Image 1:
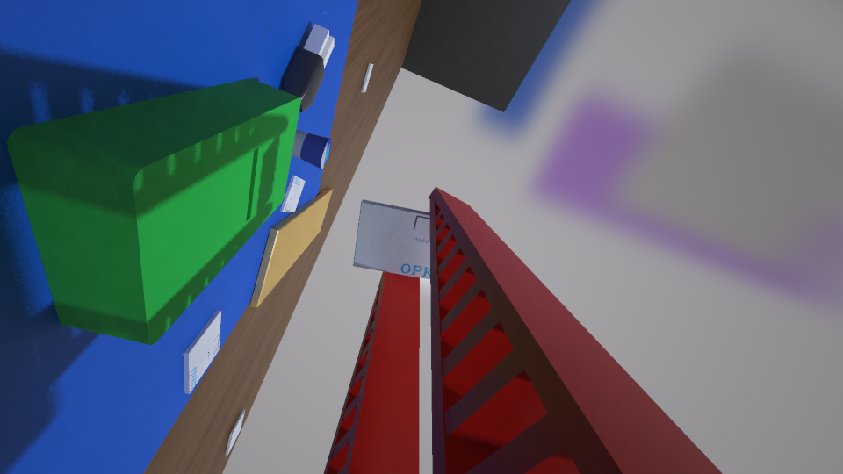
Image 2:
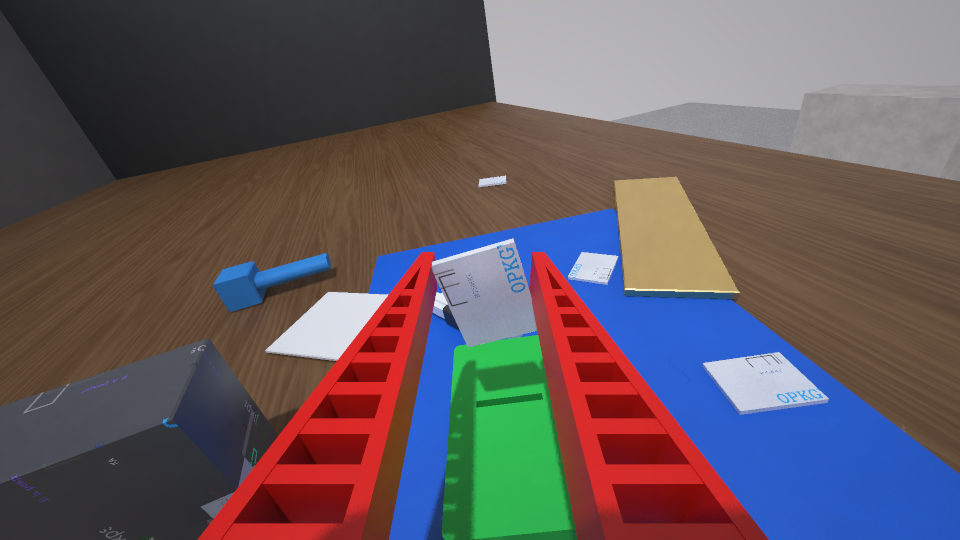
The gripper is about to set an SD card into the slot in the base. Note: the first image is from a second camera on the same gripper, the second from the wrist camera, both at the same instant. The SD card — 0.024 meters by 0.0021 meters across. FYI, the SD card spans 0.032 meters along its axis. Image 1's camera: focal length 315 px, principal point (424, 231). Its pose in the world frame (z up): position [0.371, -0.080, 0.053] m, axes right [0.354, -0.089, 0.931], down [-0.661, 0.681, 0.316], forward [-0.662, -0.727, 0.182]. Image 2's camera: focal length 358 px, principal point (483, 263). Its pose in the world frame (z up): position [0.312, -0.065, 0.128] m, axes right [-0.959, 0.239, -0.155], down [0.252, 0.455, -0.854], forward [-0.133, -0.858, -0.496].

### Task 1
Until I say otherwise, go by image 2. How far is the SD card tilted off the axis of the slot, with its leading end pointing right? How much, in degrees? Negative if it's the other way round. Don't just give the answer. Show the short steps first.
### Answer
Leading end at (504, 336)
30 mm back along its center line: (473, 258)
If it were straight, that would be at (490, 254)
The difference has a component of 17.3 px left
At about 3.64 px/mm, that's 17.3 / 3.64 = 4.8 mm
Its back end leans asin(4.8 / 30) = 9° that way, so its leading end points right
Final answer: +9
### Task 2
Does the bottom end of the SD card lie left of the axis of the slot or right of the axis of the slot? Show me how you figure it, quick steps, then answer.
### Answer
Leading end at (504, 336), slot at (509, 400)
Gap along the axis ≈ 34.5 mm
Pushed straight in, it lands at (516, 408)
Its miss has a component of 5.6 px right
Scale that way ≈ 2.72 px/mm
Offset = 5.6 / 2.72 = 2.1 mm
Final answer: right
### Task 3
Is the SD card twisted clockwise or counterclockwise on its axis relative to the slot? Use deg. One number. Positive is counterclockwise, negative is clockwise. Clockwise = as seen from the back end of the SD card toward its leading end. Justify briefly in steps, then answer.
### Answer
Across its leading end, its midline runs from (468, 345) to (541, 327)
Matched to the slot, that would run from (468, 346) to (541, 327)
So it's rolled about 1° clockwise
Final answer: -1
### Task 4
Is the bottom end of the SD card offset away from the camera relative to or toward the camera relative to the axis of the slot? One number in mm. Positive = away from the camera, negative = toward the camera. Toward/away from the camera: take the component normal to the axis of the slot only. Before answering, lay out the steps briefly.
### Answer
Image 2: leading end at (504, 336), slot at (509, 400)
Image 1: leading end at (357, 234), slot at (252, 186)
Let g be the gap along the axis, d the offset away from image 2's camera, and s the offset to the right in image 2
s ≈ 2.0 mm
In image 2 it looks 18.6 mm out along the axis: 0.63 g + 0.78 d - 0.01 s = 18.6
In image 1 it looks 32.0 mm out along the axis: 0.95 g + 0.27 d + 0.18 s = 32.0
Solving: g = 34.4 mm, d = -3.9 mm
Final answer: -3.9
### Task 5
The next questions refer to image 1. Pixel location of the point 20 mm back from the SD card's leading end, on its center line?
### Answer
(418, 245)
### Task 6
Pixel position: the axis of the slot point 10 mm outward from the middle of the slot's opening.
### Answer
(285, 197)
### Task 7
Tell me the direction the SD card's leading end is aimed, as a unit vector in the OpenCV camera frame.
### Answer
[-0.98, -0.18, -0.10]
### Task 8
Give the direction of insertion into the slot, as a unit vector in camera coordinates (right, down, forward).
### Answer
[-0.93, -0.32, -0.18]
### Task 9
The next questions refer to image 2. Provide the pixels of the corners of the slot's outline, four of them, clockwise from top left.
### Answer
(476, 401), (541, 393), (543, 399), (476, 407)
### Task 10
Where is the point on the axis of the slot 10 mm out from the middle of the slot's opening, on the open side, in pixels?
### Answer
(505, 381)
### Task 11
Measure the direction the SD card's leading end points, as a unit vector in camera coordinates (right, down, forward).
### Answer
[0.31, 0.82, 0.48]
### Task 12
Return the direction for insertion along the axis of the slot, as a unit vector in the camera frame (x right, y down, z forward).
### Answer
[0.16, 0.85, 0.50]
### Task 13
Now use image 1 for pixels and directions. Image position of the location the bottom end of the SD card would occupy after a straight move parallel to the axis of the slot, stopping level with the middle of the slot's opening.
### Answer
(245, 198)
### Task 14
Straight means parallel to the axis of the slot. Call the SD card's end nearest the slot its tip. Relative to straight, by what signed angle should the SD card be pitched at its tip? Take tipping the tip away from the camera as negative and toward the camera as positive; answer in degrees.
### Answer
+5°
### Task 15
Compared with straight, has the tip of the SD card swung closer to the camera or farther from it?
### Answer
farther
